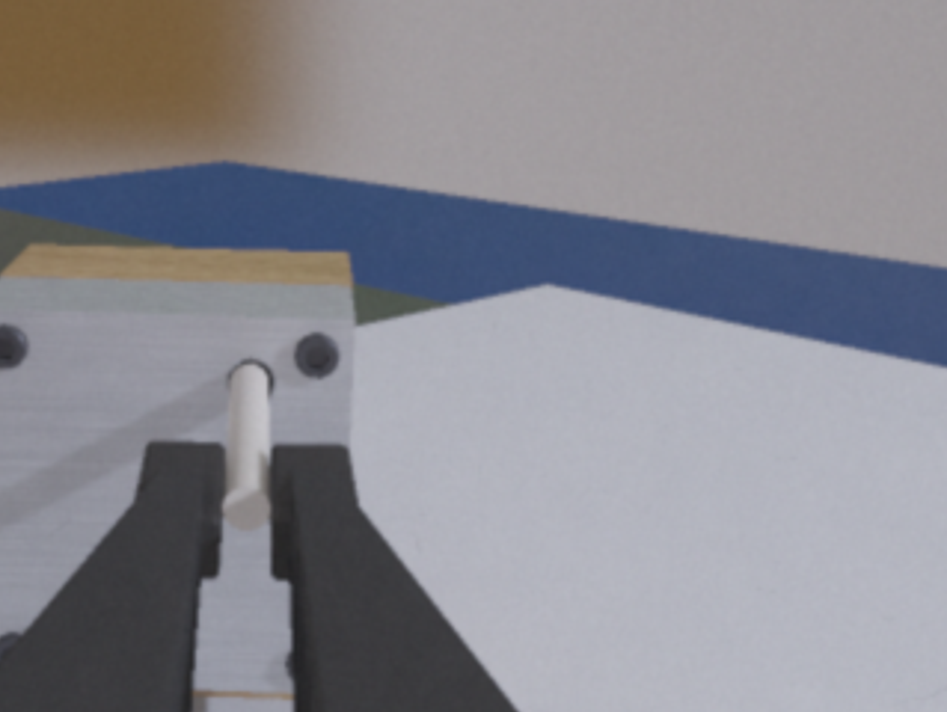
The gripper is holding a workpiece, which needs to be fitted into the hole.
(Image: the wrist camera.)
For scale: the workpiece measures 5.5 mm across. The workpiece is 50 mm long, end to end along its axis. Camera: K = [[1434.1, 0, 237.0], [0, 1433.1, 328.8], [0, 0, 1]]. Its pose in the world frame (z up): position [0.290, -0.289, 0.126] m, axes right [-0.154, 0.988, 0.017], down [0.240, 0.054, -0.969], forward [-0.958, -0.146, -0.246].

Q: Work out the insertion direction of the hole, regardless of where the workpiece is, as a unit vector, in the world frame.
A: [-0.99, -0.11, 0.00]
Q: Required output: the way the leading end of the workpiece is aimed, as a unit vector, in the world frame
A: [-0.99, -0.14, 0.02]
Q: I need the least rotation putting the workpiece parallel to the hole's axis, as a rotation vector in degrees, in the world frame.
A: [0, -1, -2]
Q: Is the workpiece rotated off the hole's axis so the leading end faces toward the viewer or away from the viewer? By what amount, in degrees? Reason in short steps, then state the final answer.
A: Leading end at (248, 382)
30 mm back along its center line: (247, 451)
If it were straight, that would be at (239, 447)
The difference has a component of 2.7 px away from the viewer
At about 7.33 px/mm, that's 2.7 / 7.33 = 0.4 mm
Its tail end leans asin(0.4 / 30) = 1° that way, so its leading end points toward the viewer
=> toward, 1 degree
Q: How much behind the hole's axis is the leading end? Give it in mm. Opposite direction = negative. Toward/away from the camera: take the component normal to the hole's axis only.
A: -0.2
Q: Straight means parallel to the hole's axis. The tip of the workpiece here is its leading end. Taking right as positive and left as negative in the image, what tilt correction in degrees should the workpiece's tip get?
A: 2°
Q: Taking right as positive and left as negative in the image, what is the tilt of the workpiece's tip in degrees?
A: -2°
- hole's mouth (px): (251, 382)
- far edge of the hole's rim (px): (248, 402)
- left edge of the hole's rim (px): (229, 379)
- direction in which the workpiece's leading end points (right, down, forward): [0.01, -0.26, 0.97]
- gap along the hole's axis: 1.1 mm
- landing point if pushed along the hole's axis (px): (249, 380)
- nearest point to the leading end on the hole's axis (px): (250, 384)
